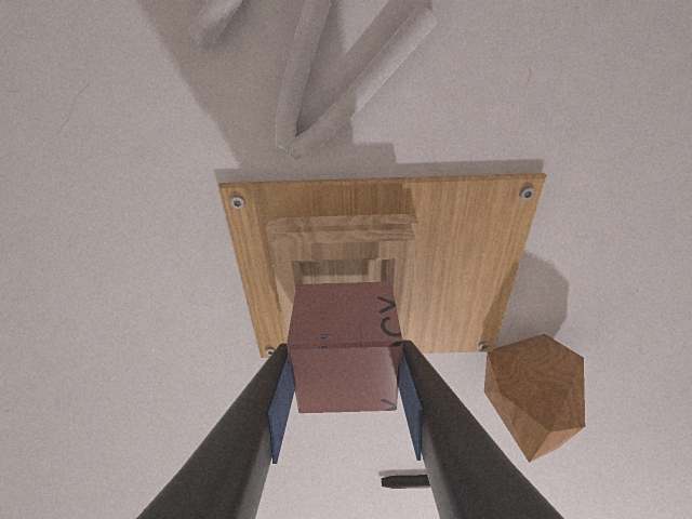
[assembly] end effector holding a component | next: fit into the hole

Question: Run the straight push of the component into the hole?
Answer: Yes. It's lined up and straight, so push it straight in.
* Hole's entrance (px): (344, 299)
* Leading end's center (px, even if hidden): (345, 315)
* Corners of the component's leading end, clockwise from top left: (300, 284), (387, 282), (384, 342), (307, 345)
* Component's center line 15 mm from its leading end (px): (345, 352)
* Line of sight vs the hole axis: 40 degrees
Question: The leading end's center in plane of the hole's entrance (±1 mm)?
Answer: No
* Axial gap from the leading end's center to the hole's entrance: 8.0 mm
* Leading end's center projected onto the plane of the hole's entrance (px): (344, 299)
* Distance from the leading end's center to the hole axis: 0.2 mm
